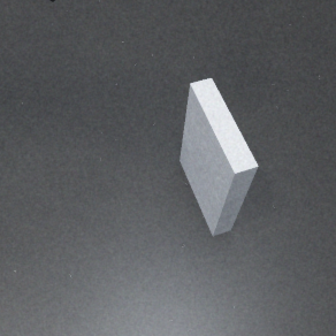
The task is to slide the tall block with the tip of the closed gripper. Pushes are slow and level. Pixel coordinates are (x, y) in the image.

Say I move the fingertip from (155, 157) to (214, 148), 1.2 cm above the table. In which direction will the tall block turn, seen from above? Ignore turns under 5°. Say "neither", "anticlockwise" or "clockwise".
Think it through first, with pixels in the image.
In the image, it goes mostly right.
The center of mass is at (212, 163). Projected to the push's height, it's at (206, 186).
The push's line passes above the center of mass.
Pushing right, above the center of mass, turns it clockwise.
Answer: clockwise
